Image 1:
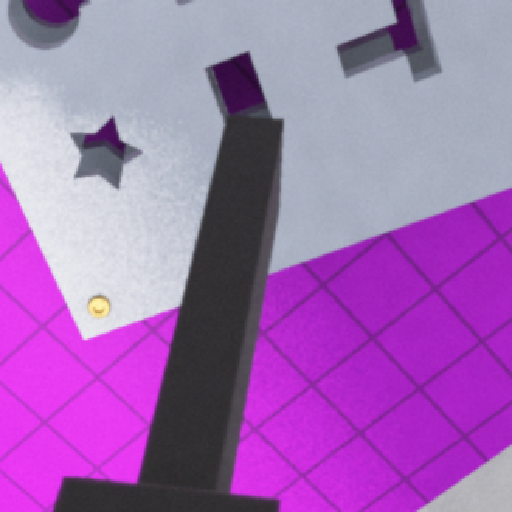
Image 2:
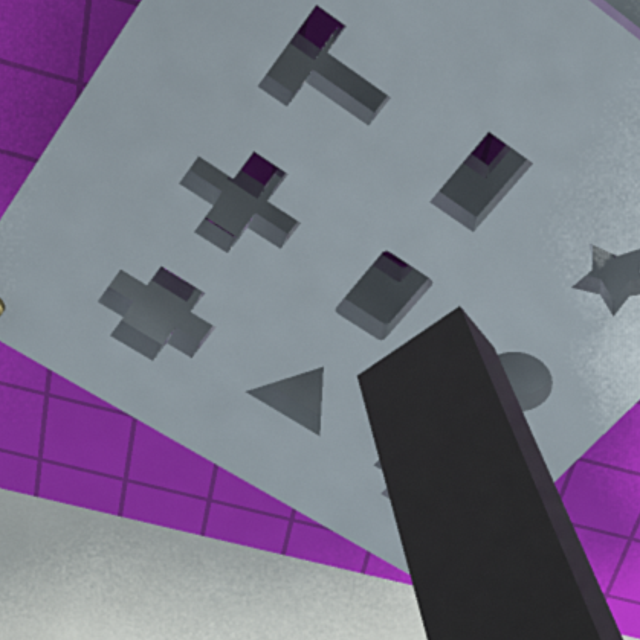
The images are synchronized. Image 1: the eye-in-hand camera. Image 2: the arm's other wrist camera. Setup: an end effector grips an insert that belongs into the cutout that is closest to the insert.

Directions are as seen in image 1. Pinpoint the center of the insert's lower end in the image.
[254, 163]
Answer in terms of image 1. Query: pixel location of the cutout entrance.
[241, 101]
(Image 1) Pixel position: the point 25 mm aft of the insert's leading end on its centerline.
[230, 277]
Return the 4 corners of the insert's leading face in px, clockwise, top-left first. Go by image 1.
[227, 115], [284, 119], [279, 209], [226, 205]
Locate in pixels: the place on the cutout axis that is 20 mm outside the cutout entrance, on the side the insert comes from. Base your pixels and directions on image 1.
[247, 133]
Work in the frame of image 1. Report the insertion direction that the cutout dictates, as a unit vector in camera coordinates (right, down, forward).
[0.01, -0.49, 0.87]
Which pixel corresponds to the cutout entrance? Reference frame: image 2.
[480, 182]
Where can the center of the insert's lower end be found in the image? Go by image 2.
[426, 361]
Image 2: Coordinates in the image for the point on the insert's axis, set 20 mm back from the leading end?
[463, 464]
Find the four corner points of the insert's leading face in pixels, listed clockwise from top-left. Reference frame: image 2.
[356, 375], [459, 305], [494, 347], [394, 415]
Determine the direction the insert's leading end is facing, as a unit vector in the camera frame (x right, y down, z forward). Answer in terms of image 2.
[-0.31, -0.49, 0.82]
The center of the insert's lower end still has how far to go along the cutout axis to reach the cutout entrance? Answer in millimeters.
43.6 mm
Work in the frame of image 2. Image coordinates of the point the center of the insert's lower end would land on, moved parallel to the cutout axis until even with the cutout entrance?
[468, 191]
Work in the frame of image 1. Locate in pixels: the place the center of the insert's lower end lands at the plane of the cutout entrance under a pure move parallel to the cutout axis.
[239, 86]
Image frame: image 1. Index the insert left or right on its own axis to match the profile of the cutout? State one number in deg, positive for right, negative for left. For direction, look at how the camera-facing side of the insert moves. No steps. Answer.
-21
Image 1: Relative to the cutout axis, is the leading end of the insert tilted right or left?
Right
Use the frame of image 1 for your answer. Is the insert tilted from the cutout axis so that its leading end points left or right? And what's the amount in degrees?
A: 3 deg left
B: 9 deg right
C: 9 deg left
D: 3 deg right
B
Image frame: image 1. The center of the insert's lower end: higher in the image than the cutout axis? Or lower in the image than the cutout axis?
Higher
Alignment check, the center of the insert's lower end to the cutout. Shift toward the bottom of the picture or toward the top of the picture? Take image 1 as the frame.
Down
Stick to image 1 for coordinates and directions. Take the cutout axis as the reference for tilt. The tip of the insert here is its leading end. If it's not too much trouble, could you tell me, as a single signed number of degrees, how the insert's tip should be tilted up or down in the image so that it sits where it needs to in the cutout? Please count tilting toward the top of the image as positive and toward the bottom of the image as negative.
-17°
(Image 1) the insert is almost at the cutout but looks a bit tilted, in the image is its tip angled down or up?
its tip is angled up.
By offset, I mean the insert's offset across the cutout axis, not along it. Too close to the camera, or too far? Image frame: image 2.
Too far.
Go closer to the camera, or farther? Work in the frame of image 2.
Closer.
